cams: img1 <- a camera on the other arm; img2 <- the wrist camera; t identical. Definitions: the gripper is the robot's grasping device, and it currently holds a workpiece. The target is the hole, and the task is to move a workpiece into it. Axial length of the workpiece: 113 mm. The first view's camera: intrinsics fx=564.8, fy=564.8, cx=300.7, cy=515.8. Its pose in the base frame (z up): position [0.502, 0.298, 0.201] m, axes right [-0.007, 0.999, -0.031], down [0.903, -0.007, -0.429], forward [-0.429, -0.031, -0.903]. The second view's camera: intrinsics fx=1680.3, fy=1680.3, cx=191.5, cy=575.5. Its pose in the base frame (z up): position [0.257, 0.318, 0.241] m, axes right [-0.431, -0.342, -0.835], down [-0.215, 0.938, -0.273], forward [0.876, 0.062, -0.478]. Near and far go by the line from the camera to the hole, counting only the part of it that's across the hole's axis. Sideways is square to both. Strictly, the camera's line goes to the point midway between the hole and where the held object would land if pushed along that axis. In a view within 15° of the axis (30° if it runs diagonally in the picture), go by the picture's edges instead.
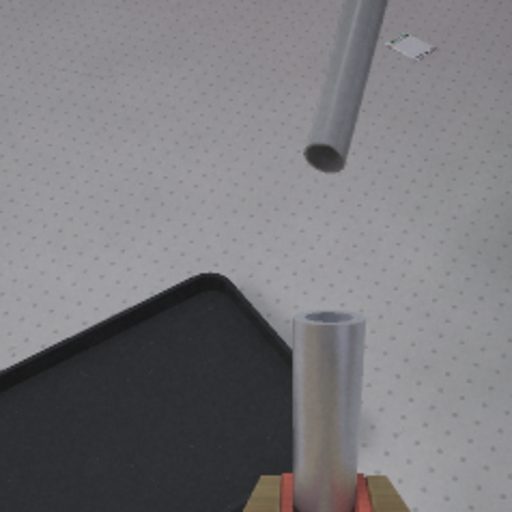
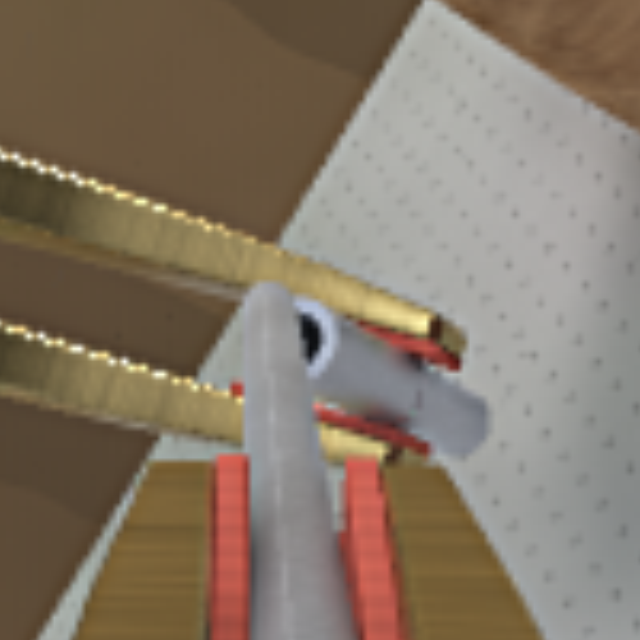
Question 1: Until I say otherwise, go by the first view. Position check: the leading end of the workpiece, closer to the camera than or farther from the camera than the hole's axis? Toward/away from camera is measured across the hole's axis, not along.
farther
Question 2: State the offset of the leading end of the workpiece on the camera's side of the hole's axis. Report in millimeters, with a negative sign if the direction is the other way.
-5.5
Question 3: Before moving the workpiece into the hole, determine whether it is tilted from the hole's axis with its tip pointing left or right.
left
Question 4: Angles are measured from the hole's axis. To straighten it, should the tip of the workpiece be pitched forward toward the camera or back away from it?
The tip should be pitched back away from the camera.
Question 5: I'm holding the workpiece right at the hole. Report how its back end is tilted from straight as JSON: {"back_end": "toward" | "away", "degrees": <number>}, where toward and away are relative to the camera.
{"back_end": "away", "degrees": 33}
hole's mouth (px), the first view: (329, 317)
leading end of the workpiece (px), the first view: (324, 158)
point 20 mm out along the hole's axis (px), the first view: (333, 155)
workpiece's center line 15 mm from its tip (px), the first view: (351, 54)
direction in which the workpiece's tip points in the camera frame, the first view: [-0.25, 0.97, -0.03]
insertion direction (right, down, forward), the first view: [0.00, 0.86, 0.51]
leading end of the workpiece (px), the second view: (269, 307)
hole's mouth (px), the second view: (295, 340)
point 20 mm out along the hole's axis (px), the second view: (223, 303)
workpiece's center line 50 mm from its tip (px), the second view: (279, 412)
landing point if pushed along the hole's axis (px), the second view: (337, 344)
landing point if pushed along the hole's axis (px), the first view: (321, 309)
